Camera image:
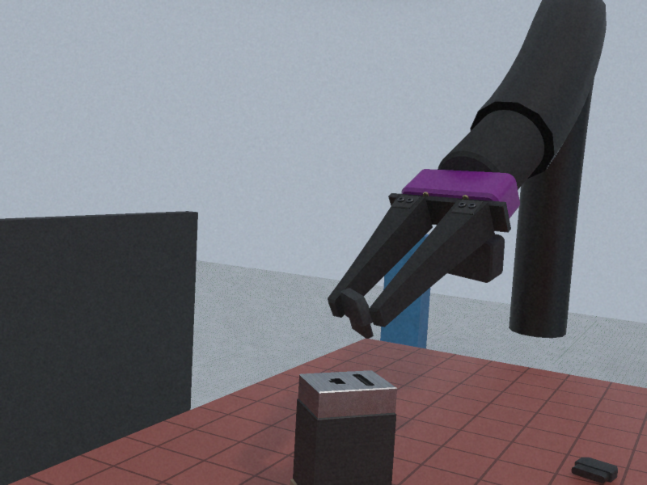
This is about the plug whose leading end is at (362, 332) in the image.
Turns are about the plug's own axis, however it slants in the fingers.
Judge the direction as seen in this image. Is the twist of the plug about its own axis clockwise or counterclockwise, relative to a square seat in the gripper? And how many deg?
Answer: clockwise, 28 degrees
